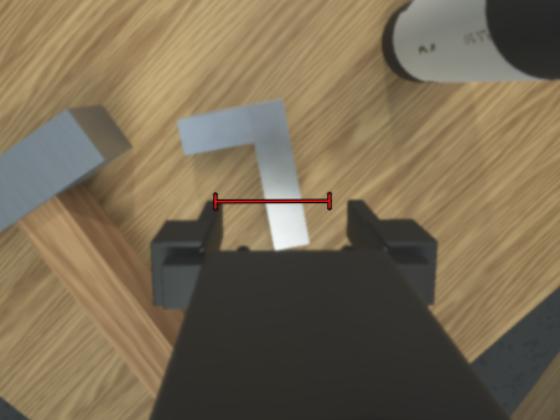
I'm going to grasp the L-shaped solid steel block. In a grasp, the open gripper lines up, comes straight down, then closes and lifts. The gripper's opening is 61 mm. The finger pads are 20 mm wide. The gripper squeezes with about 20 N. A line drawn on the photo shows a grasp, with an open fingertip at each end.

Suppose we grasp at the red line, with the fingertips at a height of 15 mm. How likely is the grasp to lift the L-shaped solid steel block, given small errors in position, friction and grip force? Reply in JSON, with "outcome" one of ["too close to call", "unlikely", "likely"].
{"outcome": "likely"}
